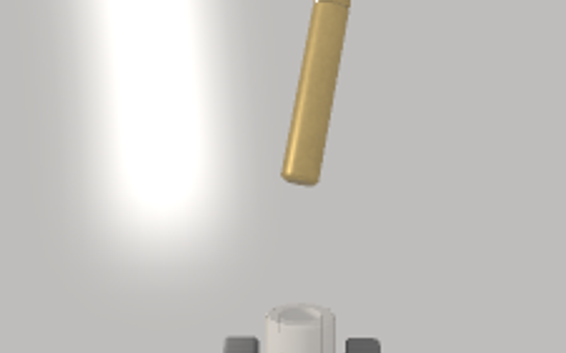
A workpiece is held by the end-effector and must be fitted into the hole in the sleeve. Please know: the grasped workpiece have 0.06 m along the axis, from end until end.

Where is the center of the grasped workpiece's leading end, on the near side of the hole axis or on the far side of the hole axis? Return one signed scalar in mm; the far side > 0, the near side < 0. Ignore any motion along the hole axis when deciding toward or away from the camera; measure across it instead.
0

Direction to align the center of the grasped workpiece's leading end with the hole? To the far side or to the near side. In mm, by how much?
0 mm

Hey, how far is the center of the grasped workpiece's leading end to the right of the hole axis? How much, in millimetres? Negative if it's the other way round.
0

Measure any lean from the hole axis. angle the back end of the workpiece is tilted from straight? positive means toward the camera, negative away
-23°

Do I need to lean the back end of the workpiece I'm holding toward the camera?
Yes.

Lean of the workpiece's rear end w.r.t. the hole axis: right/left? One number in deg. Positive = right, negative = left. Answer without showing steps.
11

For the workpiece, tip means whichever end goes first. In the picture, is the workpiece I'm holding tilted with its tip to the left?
Yes

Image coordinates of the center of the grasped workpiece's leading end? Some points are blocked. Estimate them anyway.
(299, 182)

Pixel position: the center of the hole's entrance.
(300, 314)

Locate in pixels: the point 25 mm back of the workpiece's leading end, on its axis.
(329, 18)

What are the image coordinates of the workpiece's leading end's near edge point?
(300, 180)

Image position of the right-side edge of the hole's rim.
(321, 314)

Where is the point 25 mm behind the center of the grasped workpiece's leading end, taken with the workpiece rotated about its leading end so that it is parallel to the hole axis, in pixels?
(297, 7)

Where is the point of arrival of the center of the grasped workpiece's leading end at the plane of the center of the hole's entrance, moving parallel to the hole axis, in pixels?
(300, 314)

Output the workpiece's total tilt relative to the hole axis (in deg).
25°
